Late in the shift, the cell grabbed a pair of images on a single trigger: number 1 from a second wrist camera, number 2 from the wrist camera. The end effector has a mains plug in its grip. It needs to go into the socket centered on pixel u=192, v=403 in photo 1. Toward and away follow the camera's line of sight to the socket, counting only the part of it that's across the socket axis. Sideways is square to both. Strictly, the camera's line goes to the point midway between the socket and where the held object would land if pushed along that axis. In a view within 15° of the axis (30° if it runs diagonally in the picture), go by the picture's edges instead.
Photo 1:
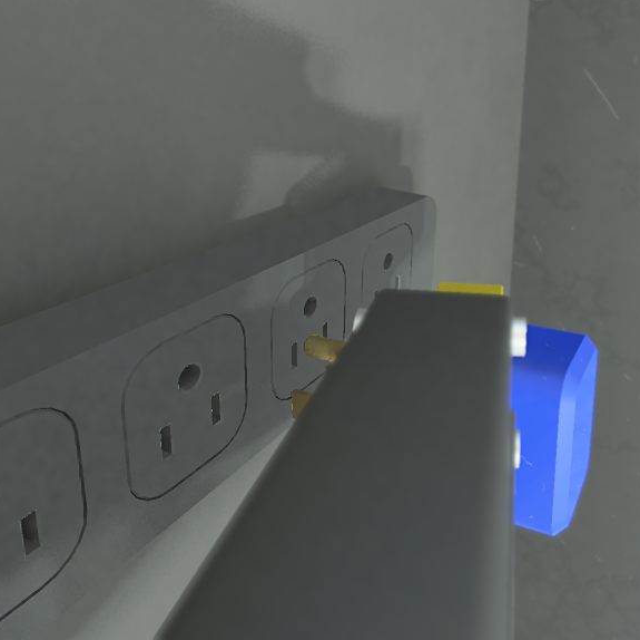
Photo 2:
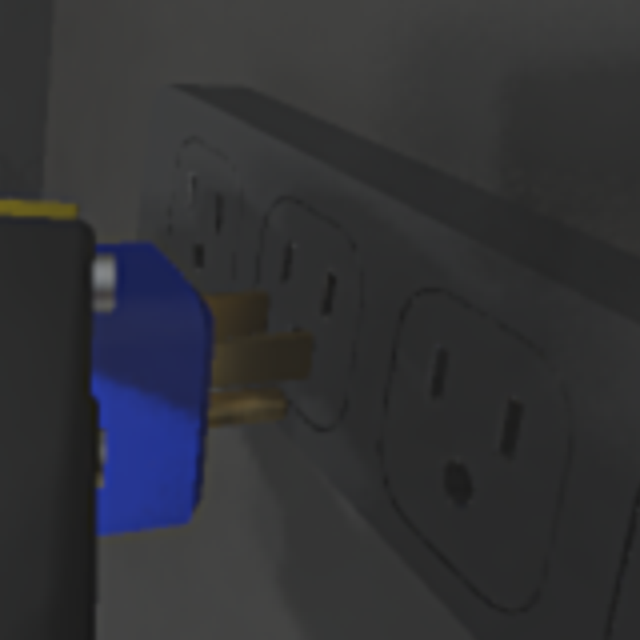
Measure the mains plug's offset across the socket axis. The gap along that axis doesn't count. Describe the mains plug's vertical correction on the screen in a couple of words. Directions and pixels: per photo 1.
Move it down

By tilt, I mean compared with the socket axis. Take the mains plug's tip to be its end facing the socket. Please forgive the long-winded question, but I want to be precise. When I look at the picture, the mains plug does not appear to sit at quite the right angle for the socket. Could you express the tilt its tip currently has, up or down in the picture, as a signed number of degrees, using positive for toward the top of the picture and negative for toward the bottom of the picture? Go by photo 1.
-4°

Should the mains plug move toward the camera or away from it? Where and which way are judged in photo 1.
toward

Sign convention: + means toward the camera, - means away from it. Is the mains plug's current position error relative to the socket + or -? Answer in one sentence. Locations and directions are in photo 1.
The error is -.
